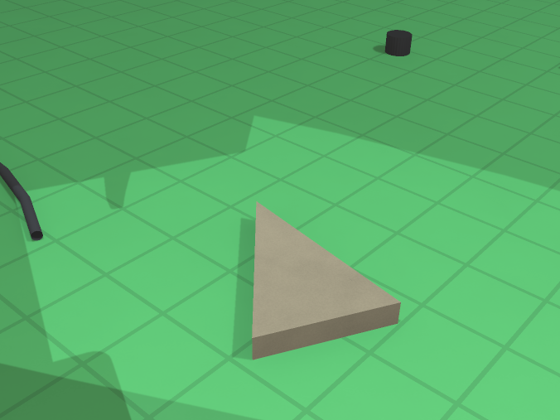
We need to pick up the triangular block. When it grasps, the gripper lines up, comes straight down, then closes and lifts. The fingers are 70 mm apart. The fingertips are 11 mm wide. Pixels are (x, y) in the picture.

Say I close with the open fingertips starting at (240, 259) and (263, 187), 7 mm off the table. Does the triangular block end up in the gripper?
No
